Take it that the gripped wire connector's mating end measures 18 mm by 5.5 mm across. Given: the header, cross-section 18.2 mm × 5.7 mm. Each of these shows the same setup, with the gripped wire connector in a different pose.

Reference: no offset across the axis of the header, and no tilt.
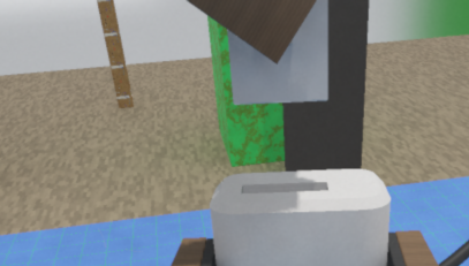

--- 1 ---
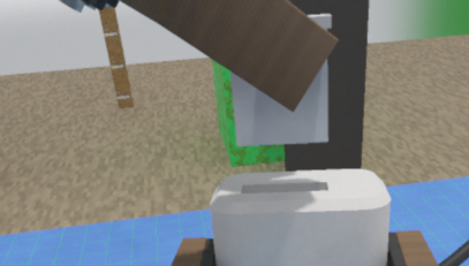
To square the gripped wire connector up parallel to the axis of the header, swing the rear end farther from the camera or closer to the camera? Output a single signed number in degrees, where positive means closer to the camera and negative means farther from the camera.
0

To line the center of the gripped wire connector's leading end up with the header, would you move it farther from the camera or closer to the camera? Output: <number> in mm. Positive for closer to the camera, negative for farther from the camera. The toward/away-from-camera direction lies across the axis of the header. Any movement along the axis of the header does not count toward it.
0.0

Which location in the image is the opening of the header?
(284,187)

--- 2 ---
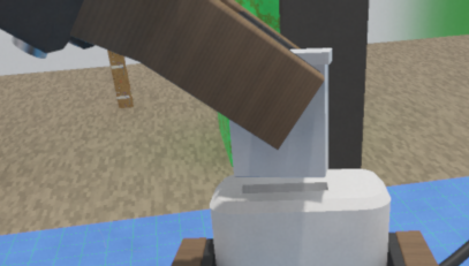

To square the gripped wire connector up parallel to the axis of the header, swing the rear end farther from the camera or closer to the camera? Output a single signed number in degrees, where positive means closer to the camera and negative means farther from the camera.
0

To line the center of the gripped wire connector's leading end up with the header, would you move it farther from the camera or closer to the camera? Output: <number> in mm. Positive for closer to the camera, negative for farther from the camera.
-4.8

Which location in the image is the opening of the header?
(284,187)

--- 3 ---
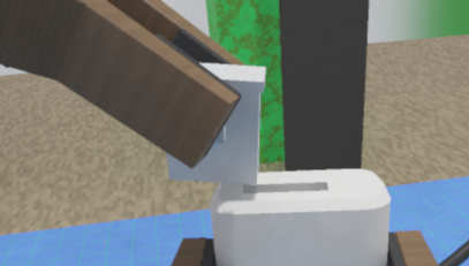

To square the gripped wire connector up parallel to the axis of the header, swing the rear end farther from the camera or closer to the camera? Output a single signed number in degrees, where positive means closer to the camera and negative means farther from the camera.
-18

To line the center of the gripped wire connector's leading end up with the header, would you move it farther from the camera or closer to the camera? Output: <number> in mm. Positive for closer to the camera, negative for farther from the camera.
1.6

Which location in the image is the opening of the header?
(284,187)

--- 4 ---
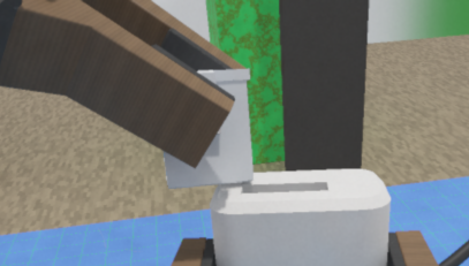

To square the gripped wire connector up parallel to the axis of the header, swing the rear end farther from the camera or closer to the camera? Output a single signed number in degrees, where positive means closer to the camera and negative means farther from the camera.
10

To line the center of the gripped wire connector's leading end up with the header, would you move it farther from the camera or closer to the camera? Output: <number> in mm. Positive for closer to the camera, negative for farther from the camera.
3.6

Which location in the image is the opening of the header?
(284,187)

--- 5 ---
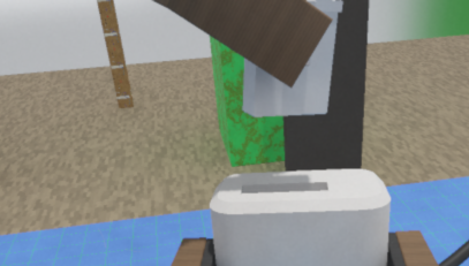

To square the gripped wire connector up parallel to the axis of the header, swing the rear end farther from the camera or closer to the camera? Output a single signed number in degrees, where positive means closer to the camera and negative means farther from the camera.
0

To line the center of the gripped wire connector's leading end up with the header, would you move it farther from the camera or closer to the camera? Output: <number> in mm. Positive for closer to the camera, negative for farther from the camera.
11.9

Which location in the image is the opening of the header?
(284,187)

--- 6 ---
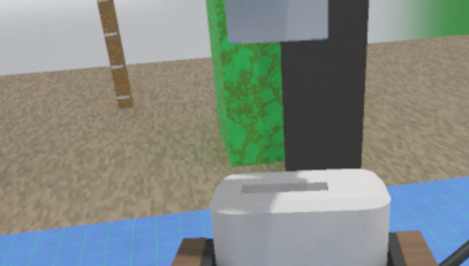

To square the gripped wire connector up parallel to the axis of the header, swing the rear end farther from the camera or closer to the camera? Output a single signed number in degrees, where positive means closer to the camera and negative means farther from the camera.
0

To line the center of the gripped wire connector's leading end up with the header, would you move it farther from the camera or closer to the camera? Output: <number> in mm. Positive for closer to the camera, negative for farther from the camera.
0.0

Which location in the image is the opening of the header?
(284,187)
